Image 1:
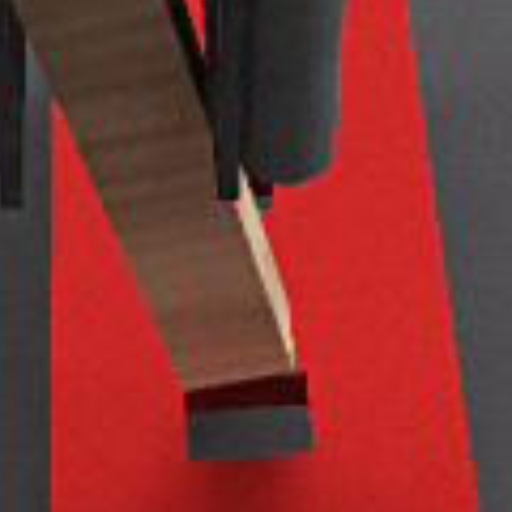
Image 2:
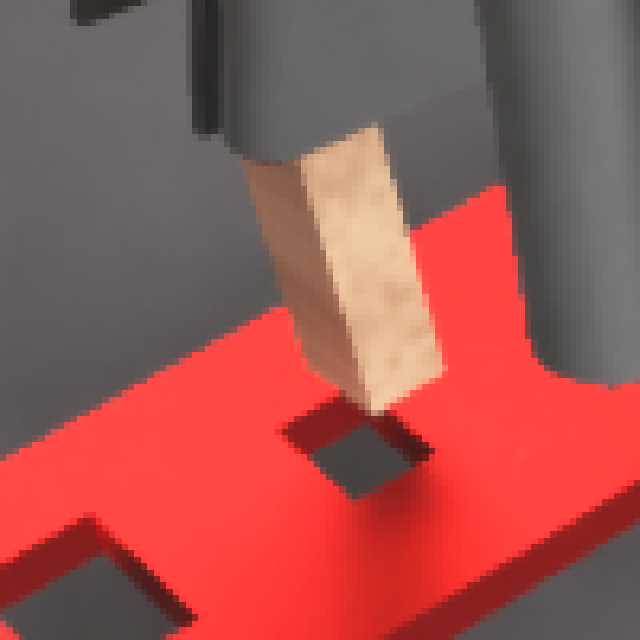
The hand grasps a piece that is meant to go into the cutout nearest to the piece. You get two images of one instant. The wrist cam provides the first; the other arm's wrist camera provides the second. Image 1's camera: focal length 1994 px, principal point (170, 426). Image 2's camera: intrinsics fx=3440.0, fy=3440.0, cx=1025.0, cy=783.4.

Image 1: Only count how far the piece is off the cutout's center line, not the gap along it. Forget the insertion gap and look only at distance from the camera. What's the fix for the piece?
Move it toward the camera.
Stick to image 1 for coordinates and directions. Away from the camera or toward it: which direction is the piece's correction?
Toward the camera.
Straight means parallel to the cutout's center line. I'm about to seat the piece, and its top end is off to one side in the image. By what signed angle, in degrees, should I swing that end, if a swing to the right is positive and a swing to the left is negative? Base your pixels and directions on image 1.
10°
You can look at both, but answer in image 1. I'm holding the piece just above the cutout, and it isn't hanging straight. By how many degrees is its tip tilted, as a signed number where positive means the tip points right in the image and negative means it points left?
10°
